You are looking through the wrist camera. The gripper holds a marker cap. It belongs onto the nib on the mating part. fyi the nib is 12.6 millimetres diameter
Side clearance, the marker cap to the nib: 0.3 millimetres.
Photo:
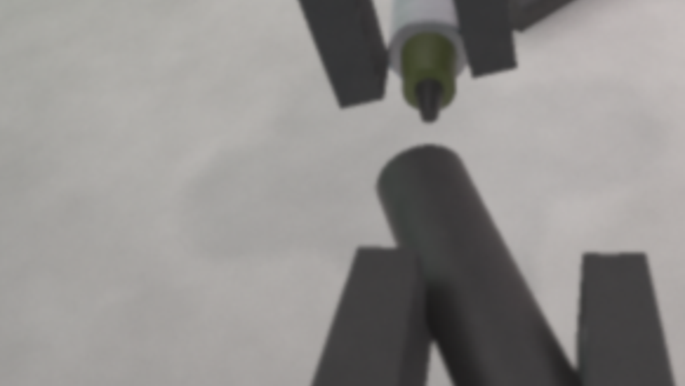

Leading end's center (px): (420, 179)
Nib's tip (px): (429, 116)
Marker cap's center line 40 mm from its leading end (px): (500, 353)
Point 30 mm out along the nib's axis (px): (431, 224)
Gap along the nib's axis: 19.3 mm
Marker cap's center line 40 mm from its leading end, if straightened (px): (424, 365)
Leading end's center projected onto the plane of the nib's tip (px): (420, 114)

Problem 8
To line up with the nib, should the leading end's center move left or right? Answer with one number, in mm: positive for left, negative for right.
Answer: -1.8

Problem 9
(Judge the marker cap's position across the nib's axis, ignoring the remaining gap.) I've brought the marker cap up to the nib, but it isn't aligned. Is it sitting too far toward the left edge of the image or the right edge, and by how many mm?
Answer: The left edge, 1.8 mm

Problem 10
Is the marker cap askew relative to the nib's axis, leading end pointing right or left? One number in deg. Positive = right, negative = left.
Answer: -16
